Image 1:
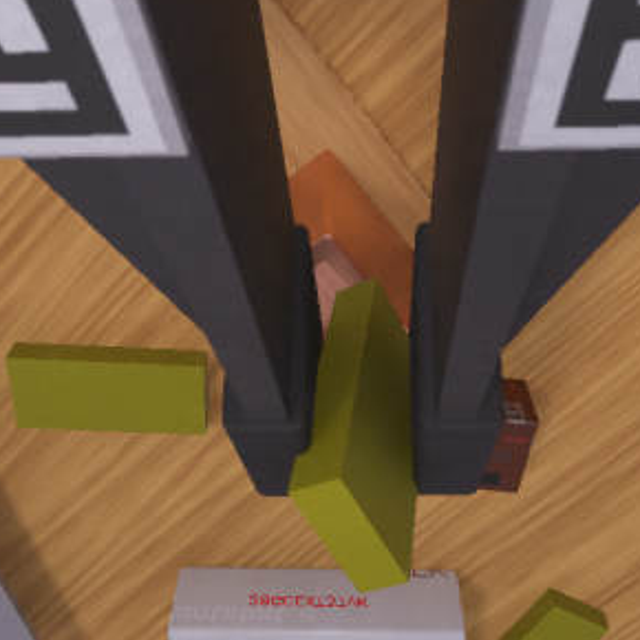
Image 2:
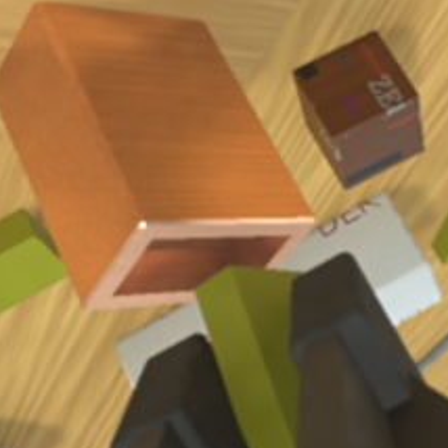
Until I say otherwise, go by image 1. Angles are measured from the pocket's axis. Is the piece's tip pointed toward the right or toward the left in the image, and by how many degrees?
Toward the right, 8°

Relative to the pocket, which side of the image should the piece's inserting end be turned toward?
Left

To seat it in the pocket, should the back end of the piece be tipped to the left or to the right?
right

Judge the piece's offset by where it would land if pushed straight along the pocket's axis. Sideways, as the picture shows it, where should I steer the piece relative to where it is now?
Further left

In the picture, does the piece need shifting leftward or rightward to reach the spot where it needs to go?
It needs shifting leftward.

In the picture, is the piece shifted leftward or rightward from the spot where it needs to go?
It's shifted rightward.

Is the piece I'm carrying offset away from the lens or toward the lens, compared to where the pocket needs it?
It's offset toward the lens.

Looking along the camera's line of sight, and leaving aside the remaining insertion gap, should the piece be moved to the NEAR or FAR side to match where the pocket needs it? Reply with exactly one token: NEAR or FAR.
FAR

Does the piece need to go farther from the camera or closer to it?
Farther from the camera, by 5.4 mm.

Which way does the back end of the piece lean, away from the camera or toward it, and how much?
Away from the camera, 5 degrees.

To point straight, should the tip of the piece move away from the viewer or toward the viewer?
away

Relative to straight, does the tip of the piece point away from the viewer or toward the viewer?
toward

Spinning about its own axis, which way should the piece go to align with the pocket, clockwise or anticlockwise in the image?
It should go anticlockwise.

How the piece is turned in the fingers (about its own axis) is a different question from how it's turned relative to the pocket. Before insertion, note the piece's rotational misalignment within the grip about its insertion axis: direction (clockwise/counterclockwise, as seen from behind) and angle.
Counterclockwise, 25°

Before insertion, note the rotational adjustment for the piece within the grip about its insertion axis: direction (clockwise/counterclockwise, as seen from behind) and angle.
Clockwise, 25°

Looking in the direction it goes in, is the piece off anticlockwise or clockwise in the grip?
anticlockwise
